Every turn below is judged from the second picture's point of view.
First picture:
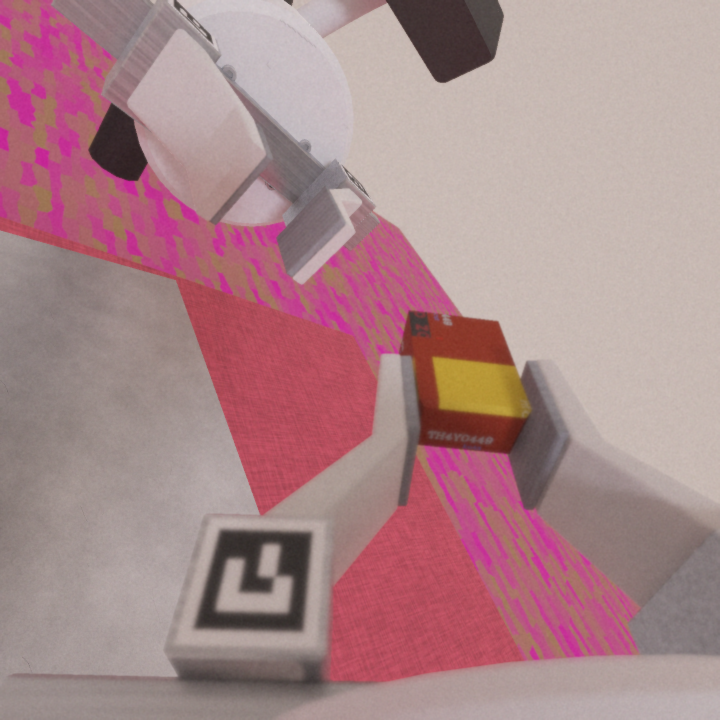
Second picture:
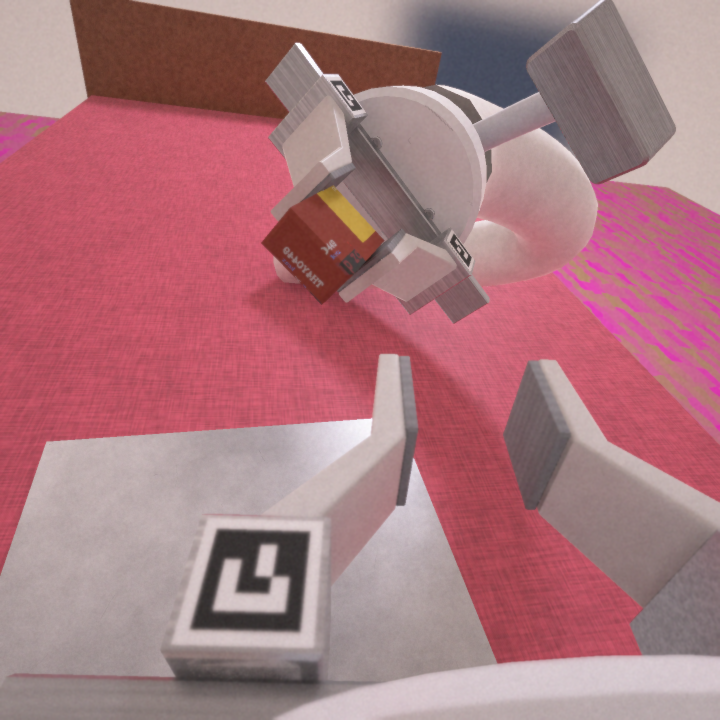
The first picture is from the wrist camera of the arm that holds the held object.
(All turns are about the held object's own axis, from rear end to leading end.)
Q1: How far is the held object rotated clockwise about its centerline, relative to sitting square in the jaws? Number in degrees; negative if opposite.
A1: -5.3
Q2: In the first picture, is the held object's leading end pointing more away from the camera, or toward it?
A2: away
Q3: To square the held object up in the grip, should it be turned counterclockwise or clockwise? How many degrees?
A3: 5.3 degrees clockwise
